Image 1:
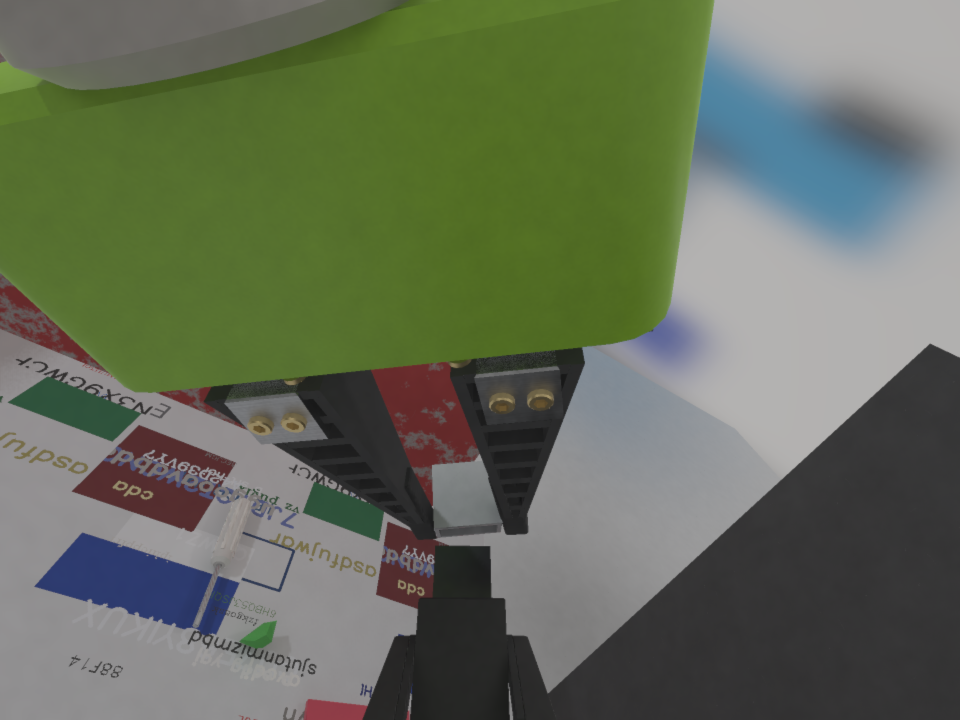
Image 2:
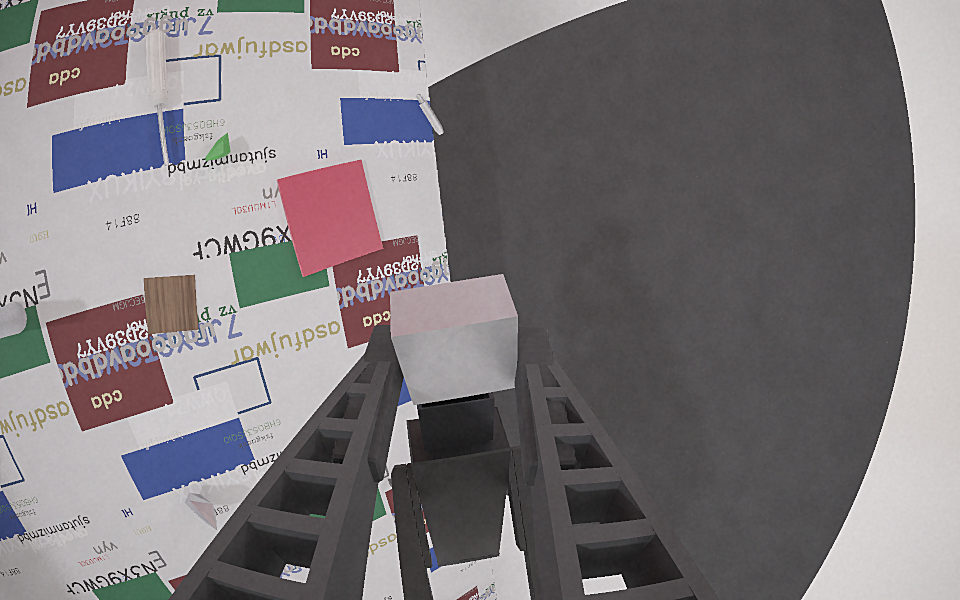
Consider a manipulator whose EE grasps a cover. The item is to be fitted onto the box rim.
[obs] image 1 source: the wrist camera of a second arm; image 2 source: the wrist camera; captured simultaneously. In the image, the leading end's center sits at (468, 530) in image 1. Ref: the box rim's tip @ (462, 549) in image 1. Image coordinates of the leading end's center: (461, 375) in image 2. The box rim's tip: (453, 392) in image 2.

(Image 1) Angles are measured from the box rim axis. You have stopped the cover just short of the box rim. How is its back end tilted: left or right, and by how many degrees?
Left, 5°
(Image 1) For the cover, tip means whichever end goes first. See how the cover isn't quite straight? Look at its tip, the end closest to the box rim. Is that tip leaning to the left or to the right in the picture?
Right
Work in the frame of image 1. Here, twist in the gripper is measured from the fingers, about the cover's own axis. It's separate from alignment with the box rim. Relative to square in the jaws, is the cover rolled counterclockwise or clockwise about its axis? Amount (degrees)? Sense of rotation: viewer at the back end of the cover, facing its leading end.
Counterclockwise, 10 deg
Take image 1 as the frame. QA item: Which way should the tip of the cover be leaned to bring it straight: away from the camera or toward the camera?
The tip should be leaned 7° toward the camera.
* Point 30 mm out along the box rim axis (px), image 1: (464, 470)
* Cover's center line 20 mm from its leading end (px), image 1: (464, 475)
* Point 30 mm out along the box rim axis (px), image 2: (447, 287)
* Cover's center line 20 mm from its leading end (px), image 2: (451, 313)
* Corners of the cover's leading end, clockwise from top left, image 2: (410, 362), (504, 347), (516, 388), (413, 405)
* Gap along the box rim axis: 0.63 cm
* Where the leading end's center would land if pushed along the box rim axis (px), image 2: (462, 393)
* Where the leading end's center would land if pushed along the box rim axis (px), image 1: (468, 549)
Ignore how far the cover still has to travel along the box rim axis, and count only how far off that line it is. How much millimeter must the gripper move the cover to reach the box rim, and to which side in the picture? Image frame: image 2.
2.0 mm to the left
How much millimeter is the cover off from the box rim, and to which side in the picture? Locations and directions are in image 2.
2.0 mm to the right
